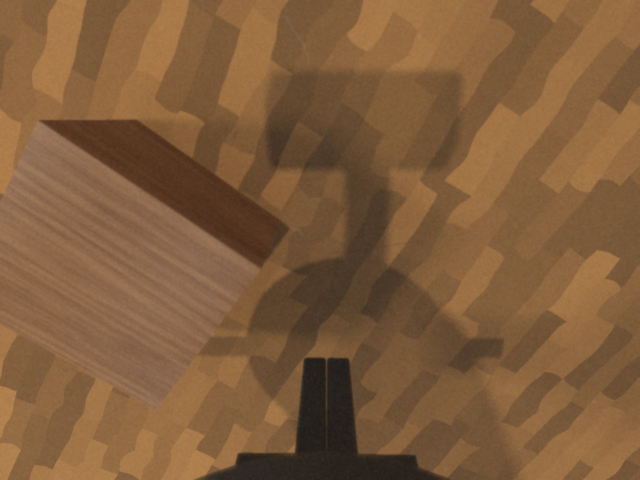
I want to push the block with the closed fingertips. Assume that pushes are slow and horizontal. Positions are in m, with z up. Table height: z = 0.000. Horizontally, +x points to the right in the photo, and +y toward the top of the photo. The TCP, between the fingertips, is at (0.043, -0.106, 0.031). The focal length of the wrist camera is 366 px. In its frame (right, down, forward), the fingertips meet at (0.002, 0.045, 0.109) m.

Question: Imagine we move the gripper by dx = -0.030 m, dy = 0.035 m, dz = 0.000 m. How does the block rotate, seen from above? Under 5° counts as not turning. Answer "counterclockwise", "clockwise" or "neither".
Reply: counterclockwise
